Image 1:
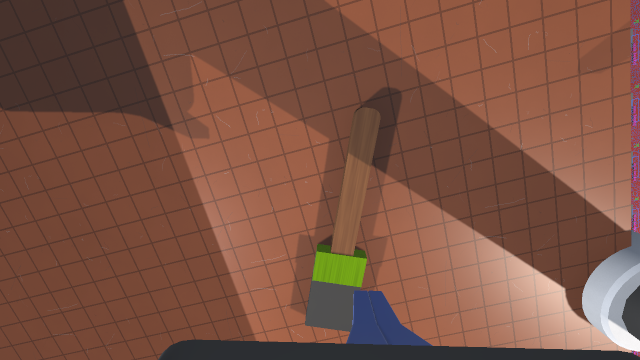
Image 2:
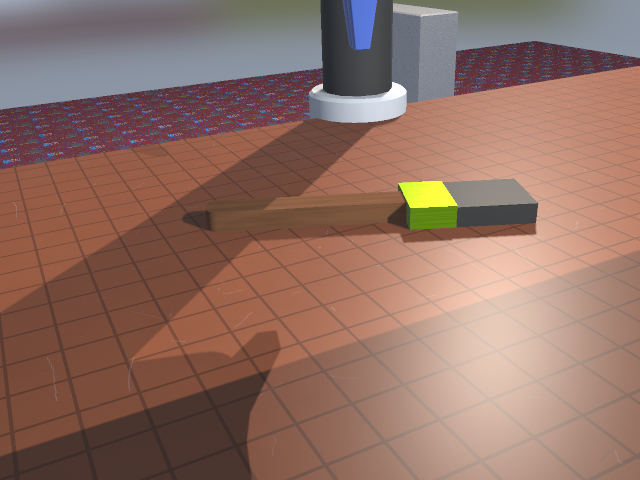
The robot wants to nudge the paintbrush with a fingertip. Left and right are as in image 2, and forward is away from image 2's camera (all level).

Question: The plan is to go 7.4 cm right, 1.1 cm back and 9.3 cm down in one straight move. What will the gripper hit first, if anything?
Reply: The paintbrush
